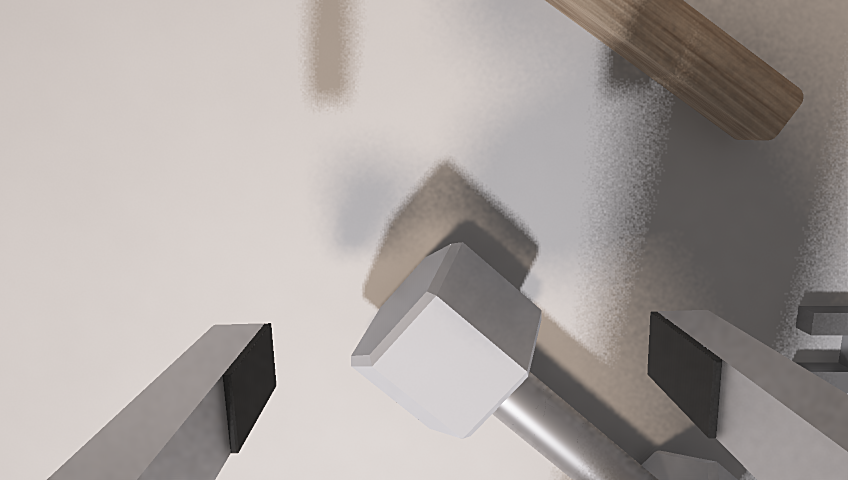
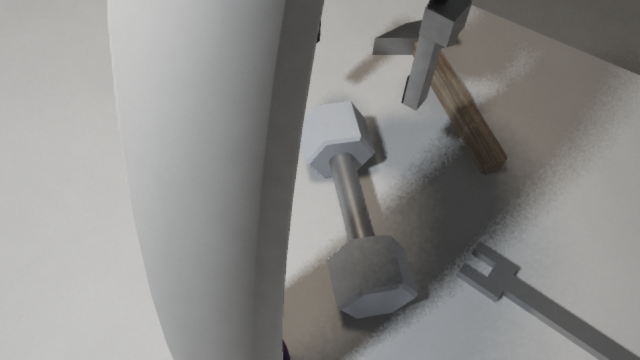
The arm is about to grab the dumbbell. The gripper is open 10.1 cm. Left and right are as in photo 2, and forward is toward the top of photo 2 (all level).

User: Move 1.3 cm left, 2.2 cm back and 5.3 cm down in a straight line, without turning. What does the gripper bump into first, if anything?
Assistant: Nothing
